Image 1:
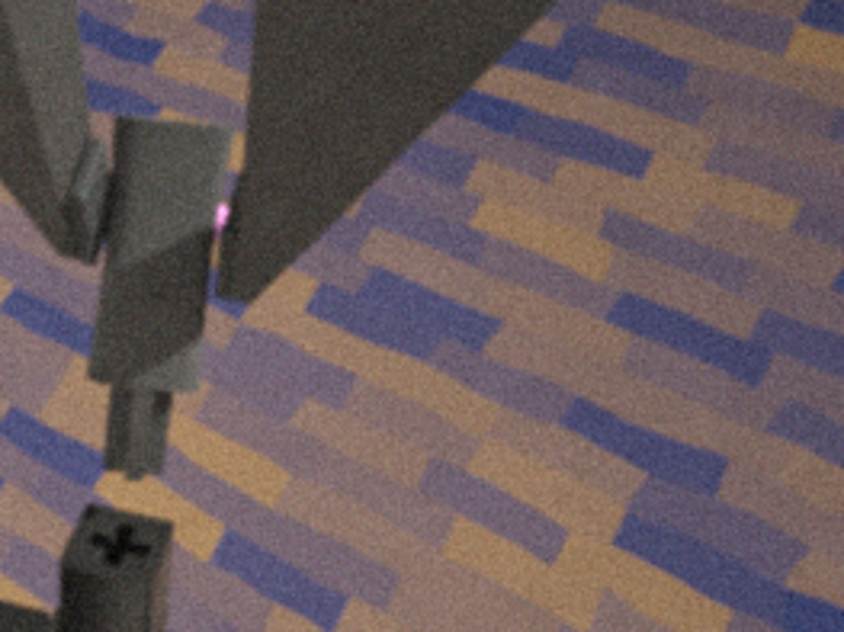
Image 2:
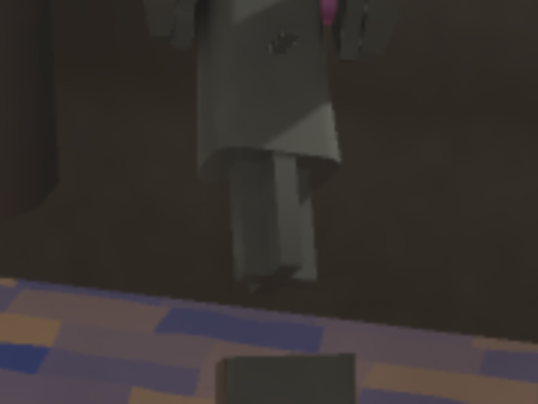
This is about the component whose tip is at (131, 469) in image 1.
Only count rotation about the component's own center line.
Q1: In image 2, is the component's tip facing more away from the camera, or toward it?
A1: Toward

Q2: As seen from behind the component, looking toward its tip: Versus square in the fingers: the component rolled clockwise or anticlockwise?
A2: Anticlockwise

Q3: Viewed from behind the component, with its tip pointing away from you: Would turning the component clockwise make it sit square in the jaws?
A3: Yes

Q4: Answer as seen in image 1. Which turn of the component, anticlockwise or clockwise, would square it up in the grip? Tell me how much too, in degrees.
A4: 16° clockwise

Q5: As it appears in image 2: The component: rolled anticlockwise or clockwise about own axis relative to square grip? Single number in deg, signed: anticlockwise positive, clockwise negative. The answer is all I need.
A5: -16
